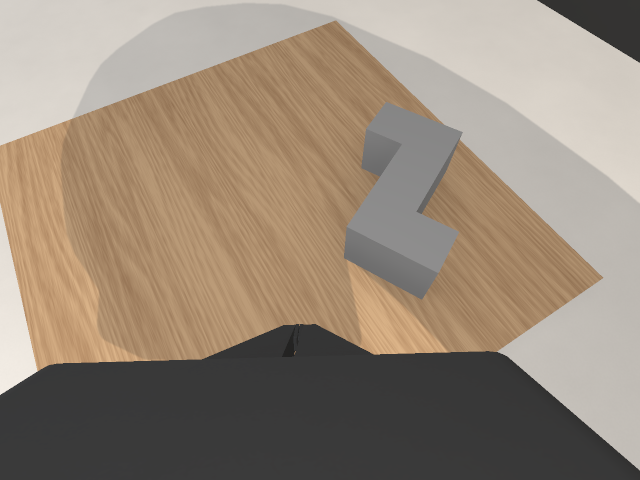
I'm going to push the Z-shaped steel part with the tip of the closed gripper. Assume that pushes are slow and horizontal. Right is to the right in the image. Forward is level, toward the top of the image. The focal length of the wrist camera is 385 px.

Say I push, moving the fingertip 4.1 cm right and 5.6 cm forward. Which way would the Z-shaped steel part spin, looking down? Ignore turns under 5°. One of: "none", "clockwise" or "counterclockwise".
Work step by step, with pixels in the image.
The push goes from [300, 330] to [384, 219].
In the image, it goes mostly up.
The center of mass is at [403, 195].
The push's line passes through the center of mass.
Pushing up, through the center of mass, slides it with almost no turn.
Answer: none

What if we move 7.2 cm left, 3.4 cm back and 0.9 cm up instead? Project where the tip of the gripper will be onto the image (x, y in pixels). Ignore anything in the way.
[103, 414]

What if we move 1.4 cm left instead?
[268, 330]
